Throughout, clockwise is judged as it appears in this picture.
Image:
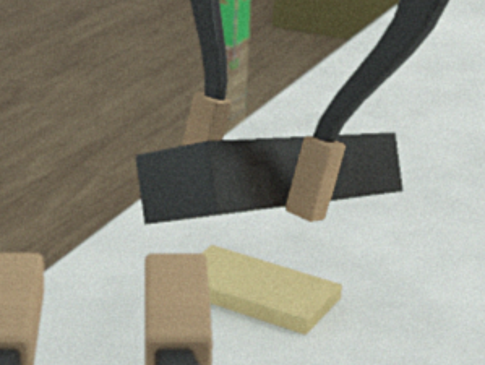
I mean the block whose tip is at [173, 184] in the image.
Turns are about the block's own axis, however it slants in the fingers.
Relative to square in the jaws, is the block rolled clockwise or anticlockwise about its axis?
anticlockwise
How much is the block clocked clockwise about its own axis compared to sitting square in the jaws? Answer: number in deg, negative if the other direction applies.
-27
